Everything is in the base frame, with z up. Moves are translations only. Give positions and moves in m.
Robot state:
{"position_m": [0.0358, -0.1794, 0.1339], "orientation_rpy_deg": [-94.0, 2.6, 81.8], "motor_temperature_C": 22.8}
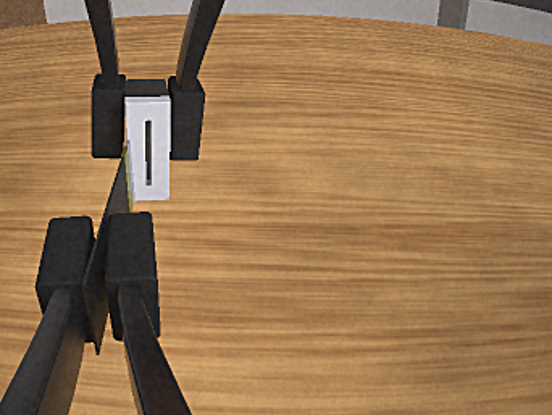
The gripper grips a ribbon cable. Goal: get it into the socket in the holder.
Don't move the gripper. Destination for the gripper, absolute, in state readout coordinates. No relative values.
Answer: [0.0358, -0.1794, 0.1339]
